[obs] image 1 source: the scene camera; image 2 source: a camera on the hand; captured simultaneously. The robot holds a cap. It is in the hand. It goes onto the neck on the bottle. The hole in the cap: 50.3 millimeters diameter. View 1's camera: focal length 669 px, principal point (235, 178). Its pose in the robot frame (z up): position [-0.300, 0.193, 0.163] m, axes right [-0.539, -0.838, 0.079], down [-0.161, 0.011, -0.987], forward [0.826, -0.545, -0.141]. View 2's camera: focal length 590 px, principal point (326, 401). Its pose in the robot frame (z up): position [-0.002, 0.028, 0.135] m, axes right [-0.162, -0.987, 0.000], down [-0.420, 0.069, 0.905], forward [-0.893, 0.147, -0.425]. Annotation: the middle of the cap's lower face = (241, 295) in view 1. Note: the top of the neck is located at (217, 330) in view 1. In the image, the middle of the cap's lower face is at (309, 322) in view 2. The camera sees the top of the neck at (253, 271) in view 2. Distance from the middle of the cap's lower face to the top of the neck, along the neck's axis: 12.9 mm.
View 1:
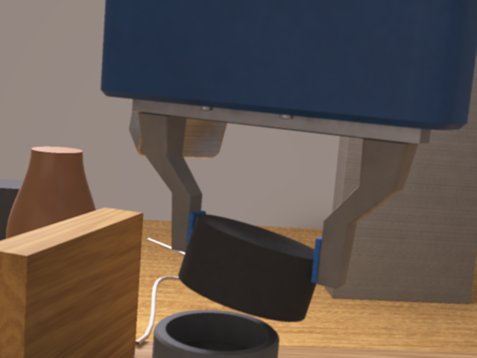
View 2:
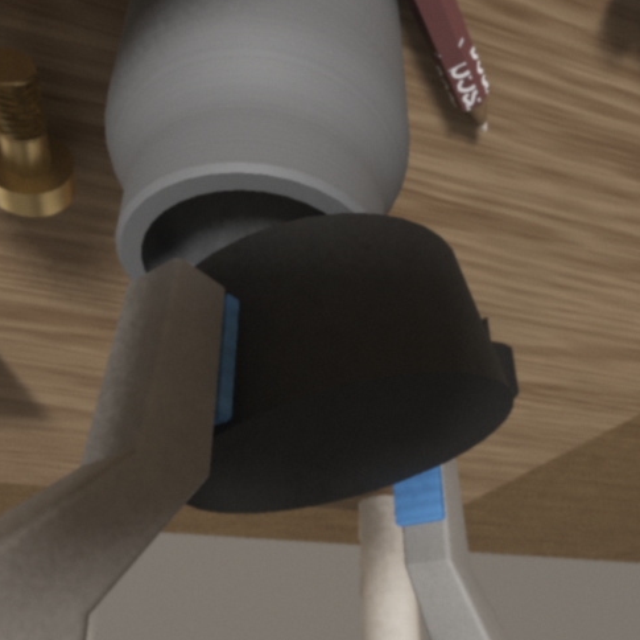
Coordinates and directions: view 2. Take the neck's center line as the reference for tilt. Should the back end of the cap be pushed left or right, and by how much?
Left, 14.1°
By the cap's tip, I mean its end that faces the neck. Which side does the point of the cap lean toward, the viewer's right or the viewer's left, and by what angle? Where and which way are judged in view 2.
The viewer's left, 14.1°
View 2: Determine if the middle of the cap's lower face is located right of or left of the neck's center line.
Right
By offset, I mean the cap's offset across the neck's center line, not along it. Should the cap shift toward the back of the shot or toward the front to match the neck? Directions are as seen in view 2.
Toward the back
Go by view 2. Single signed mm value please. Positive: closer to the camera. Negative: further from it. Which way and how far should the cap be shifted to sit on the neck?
-3.5
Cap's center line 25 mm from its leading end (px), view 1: (260, 236)
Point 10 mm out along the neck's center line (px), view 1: (218, 306)
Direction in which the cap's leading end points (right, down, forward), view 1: [-0.31, 0.95, 0.06]
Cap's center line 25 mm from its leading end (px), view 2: (346, 456)
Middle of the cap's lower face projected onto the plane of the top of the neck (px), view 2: (310, 262)
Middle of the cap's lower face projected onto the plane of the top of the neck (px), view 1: (239, 326)
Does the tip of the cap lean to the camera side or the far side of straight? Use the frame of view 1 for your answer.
It leans to the camera side, by 4.7°.
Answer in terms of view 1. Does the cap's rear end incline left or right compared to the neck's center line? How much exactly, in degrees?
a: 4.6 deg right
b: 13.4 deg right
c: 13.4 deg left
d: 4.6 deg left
b
